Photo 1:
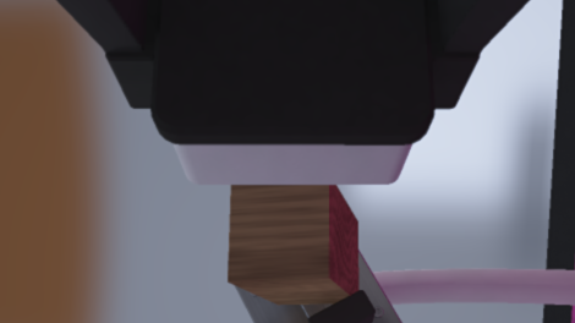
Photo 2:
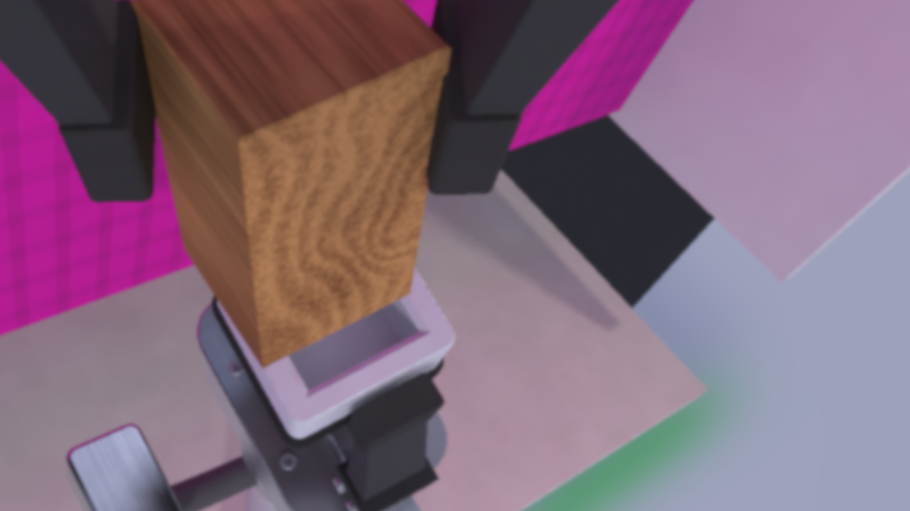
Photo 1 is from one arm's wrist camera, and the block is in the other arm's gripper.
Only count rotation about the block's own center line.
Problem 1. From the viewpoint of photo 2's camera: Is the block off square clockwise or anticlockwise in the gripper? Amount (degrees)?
Anticlockwise, 29°
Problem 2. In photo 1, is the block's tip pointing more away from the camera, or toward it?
Toward
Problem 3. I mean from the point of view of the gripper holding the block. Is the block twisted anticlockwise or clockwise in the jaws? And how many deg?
Anticlockwise, 29°
